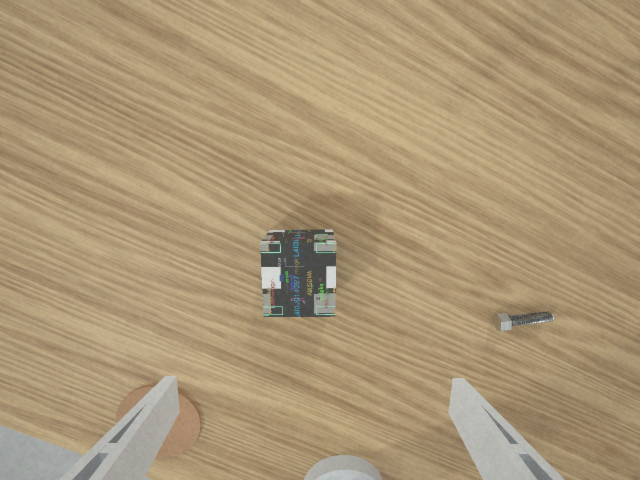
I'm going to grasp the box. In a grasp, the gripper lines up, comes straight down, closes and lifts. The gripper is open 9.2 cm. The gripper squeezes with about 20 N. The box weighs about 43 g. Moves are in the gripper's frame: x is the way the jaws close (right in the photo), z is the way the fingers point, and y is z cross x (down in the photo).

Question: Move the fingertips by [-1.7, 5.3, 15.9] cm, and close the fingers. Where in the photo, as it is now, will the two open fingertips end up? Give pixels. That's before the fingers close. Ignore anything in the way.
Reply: [242, 317] and [347, 318]

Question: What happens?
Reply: The fingers miss it, and close on air.

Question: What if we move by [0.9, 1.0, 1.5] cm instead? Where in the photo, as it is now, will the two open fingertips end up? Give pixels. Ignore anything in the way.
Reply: [220, 388] and [454, 389]

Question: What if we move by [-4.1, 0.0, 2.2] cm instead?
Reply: [99, 355] and [328, 356]
